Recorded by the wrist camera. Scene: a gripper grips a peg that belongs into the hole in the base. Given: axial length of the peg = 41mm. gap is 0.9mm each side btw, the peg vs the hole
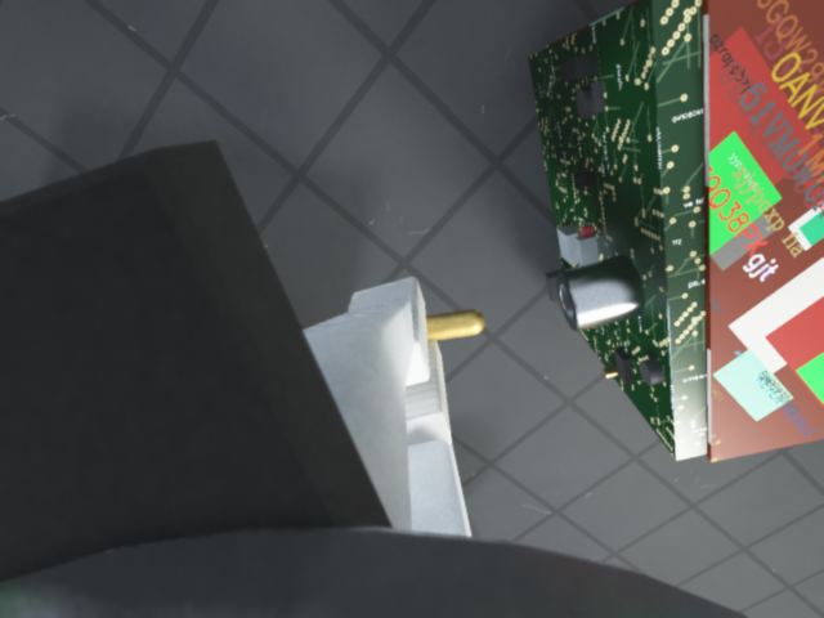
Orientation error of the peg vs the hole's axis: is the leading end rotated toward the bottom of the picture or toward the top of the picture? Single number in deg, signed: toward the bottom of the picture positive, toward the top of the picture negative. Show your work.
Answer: Leading end at [484, 320]
10 mm back along its center line: [449, 325]
If it were straight, that would be at [450, 329]
The difference has a component of 3.9 px toward the top of the picture
At about 3.46 px/mm, that's 3.9 / 3.46 = 1.1 mm
Its back end leans asin(1.1 / 10) = 6° that way, so its leading end points toward the bottom of the picture
=> 6
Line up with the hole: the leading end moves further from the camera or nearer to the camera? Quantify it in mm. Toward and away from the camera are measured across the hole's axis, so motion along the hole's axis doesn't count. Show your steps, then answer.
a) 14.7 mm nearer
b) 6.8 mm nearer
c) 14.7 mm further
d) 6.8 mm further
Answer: Leading end at [484, 320], hole at [566, 302]
Gap along the axis ≈ 21.6 mm
Pushed straight in, it lands at [559, 300]
Its miss has a component of 5.6 px further from the camera
Scale that way ≈ 0.82 px/mm
Offset = 5.6 / 0.82 = 6.8 mm
=> b
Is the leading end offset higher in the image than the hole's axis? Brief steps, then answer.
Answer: Leading end at [484, 320], hole at [566, 302]
Gap along the axis ≈ 21.6 mm
Pushed straight in, it lands at [559, 300]
Its miss has a component of 3.1 px toward the top of the picture
Scale that way ≈ 3.69 px/mm
Offset = 3.1 / 3.69 = 0.8 mm
=> Yes
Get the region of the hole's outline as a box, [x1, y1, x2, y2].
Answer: [560, 285, 572, 319]
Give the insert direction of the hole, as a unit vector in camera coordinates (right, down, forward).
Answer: [0.96, -0.26, -0.12]
